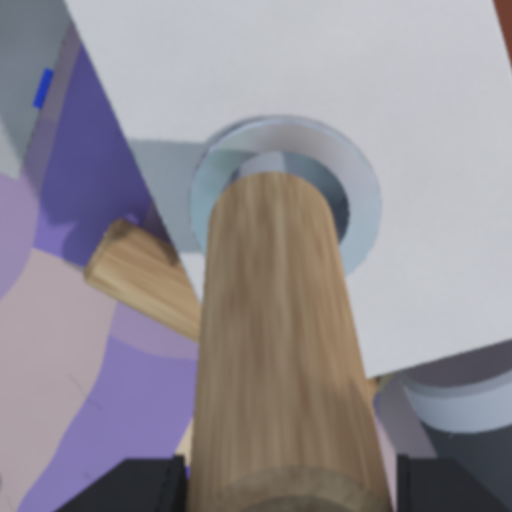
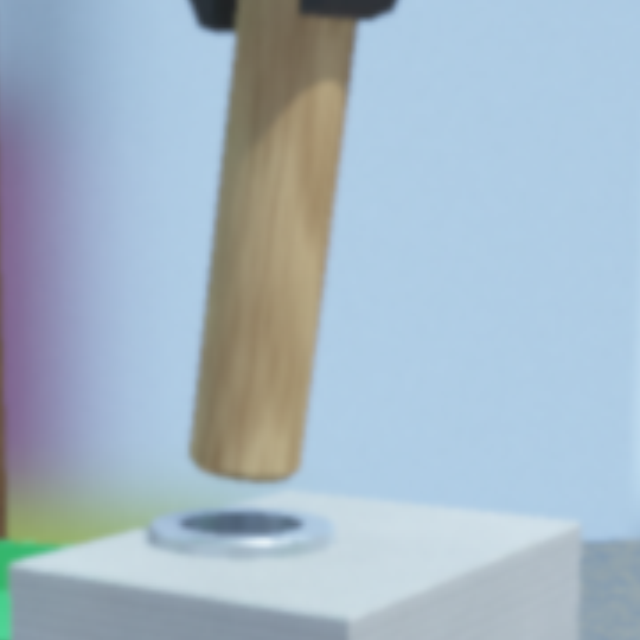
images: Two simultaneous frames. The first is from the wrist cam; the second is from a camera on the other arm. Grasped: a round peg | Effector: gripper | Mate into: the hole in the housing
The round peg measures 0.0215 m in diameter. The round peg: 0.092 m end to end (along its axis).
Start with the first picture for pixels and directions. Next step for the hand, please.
Swing the round peg's rear end 6 degrees left and 5 degrees to the far side, pivoting on its tip. Move the round peg 1.9 mm right and 1.2 mm to the far side. Then slide it straight in.
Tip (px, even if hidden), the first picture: (271, 226)
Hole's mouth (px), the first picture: (284, 212)
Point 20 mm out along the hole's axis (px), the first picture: (275, 262)
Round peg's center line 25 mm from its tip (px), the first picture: (274, 286)
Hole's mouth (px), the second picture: (241, 523)
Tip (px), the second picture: (242, 472)
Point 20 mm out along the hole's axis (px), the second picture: (241, 417)
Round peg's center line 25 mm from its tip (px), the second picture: (258, 341)
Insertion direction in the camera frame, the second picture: [0.01, 0.99, 0.17]
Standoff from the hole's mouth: 9.4 mm
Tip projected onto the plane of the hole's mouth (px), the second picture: (242, 521)
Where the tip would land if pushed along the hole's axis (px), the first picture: (275, 204)
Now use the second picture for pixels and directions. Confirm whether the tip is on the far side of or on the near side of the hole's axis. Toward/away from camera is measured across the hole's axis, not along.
Far side
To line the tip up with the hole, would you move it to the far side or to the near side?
Near side
